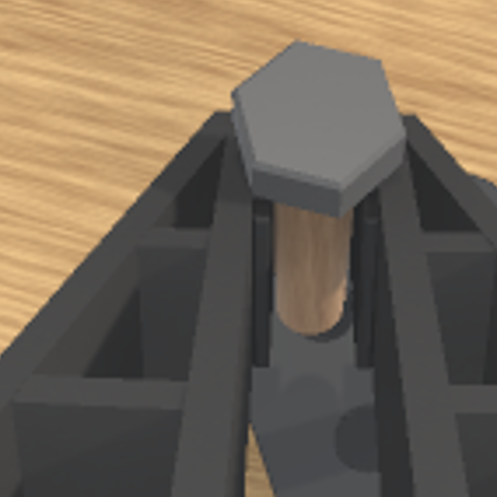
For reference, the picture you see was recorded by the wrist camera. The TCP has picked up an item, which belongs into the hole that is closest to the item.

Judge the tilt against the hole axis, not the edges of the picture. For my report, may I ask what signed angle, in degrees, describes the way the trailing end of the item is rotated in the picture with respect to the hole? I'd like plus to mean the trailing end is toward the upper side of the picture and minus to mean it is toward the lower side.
+10.4°

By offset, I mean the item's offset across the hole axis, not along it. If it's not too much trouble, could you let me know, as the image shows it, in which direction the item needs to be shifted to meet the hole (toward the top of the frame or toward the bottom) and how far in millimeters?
Toward the top of the frame, 4.0 mm

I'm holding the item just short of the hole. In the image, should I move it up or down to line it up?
up

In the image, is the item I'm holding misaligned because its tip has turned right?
No
